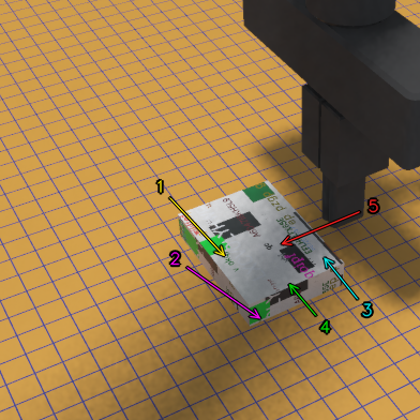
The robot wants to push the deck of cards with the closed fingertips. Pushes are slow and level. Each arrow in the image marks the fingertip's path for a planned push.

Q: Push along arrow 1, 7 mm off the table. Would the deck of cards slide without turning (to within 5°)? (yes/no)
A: no
